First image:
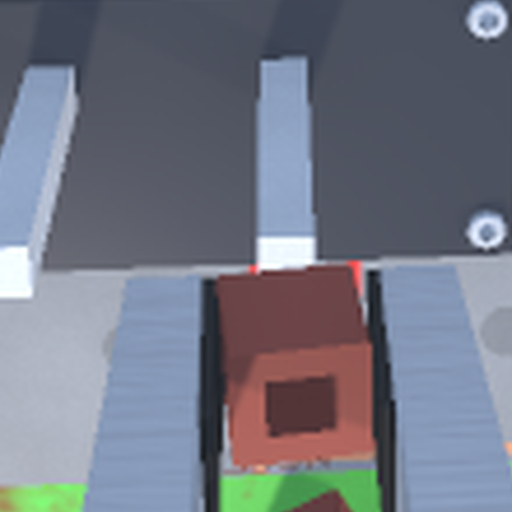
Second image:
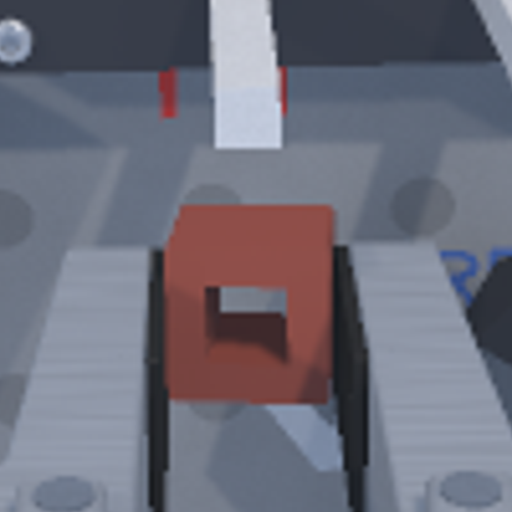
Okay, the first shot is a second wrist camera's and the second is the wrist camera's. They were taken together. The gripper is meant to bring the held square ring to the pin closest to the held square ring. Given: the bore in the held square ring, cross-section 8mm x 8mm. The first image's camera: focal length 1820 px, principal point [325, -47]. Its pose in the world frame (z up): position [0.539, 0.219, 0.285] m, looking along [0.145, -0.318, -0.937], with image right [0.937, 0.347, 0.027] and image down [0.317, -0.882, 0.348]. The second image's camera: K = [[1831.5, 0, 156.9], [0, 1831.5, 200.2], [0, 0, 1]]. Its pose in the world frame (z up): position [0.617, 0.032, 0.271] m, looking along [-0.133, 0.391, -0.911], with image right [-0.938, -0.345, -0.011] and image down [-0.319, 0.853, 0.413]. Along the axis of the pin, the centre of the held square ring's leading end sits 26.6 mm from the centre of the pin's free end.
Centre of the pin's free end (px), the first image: [286, 262]
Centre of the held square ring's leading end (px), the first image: [285, 321]
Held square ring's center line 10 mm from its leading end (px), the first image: [296, 378]
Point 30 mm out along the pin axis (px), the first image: [288, 391]
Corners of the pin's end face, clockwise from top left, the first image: [257, 238], [313, 236], [315, 285], [259, 288]
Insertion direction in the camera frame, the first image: [-0.03, -0.35, 0.94]
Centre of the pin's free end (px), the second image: [248, 118]
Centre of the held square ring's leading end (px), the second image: [257, 277]
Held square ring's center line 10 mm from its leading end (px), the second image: [250, 309]
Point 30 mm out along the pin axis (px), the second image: [258, 227]
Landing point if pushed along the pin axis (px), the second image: [249, 176]
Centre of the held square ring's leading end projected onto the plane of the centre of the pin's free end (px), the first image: [284, 213]
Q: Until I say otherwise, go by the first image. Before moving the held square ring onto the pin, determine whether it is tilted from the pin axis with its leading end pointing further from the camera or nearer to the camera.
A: Nearer
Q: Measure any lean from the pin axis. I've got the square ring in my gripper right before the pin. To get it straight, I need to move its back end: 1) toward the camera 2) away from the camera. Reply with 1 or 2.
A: 1
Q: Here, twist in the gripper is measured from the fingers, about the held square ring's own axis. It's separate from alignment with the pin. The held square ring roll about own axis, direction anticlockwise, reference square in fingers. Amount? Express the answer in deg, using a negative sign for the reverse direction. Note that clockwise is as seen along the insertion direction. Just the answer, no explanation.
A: 0
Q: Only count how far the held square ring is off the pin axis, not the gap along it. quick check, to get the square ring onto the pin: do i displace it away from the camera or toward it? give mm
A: away from the camera, 7 mm
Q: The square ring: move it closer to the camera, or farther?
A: Farther
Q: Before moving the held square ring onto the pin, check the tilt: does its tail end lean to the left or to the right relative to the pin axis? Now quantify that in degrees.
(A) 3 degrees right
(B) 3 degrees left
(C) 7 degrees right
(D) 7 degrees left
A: C
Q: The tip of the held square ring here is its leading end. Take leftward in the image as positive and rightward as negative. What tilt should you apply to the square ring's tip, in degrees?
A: -7°
